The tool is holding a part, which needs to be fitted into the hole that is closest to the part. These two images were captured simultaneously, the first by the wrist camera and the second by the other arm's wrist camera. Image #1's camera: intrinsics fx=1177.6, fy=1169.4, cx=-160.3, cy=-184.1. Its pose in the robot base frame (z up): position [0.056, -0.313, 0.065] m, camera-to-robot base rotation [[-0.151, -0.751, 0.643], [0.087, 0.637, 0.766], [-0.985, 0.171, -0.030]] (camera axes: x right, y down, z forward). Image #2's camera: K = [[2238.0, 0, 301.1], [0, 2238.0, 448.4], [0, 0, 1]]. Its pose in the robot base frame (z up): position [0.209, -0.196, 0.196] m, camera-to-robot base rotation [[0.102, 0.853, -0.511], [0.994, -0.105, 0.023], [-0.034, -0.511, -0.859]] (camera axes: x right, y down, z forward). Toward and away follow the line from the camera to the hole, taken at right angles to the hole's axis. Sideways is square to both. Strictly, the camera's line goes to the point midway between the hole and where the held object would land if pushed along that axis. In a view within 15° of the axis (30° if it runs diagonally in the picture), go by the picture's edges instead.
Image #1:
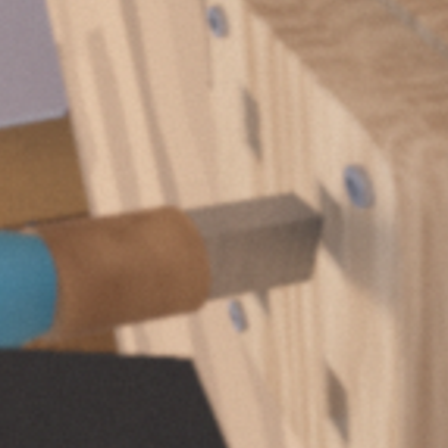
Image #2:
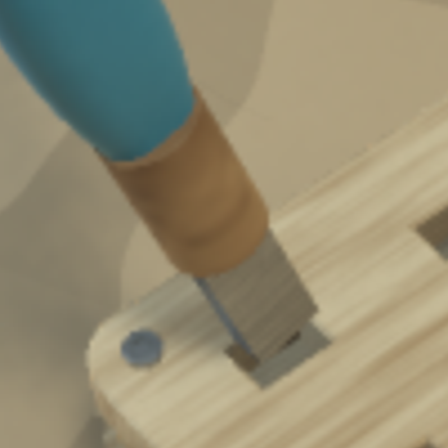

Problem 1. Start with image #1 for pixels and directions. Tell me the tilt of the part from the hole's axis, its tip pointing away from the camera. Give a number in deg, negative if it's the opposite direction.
19
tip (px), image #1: (304, 235)
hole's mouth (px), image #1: (328, 227)
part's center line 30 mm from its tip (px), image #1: (36, 283)
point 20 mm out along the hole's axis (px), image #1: (133, 263)
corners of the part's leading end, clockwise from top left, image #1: (295, 190), (325, 215), (313, 281), (283, 254)
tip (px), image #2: (277, 326)
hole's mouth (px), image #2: (280, 345)
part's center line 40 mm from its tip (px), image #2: (94, 39)
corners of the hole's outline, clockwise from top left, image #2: (228, 351), (297, 304), (332, 340), (262, 387)
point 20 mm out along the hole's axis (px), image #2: (270, 218)
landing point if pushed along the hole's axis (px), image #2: (279, 342)
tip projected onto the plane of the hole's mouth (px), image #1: (330, 230)
